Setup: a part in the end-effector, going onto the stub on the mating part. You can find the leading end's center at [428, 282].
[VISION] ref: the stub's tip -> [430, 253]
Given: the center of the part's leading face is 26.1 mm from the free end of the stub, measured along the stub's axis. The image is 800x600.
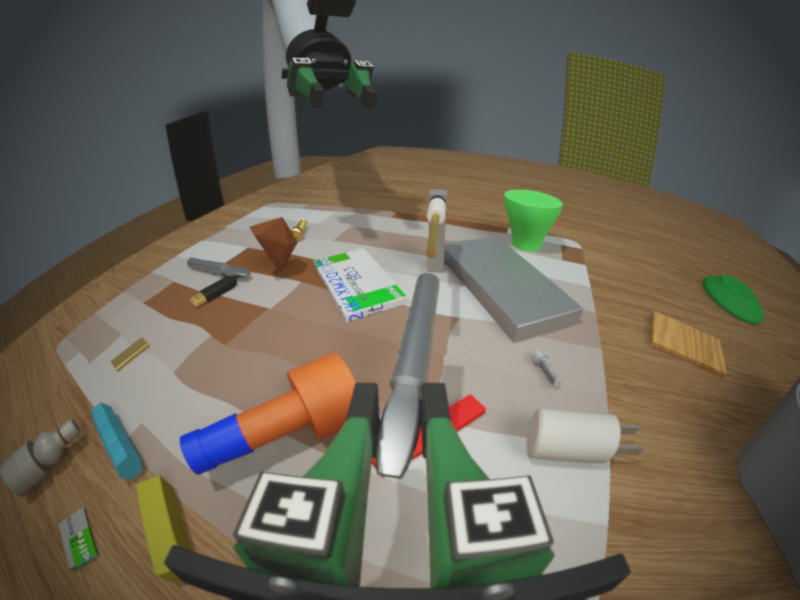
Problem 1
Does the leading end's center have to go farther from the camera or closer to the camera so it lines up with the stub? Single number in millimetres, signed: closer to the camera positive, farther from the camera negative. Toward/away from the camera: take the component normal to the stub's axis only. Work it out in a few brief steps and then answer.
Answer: Leading end at [428, 282], stub at [430, 253]
Gap along the axis ≈ 26.1 mm
Pushed straight on, it lands at [431, 257]
Its miss has a component of 3.8 px farther from the camera
Scale that way ≈ 1.63 px/mm
Offset = 3.8 / 1.63 = 2.3 mm
So: 2.3

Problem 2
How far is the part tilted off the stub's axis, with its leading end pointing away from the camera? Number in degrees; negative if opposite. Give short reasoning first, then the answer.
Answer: If it were straight, the part would be seen about 32° from end-on
It's seen about 37° from end-on
Its rear end leans 37 - 32 = 5° farther from the camera, so its leading end points closer to the camera
So: -5

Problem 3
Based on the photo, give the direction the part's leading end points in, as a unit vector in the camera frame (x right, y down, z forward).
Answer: [0.18, -0.63, 0.76]
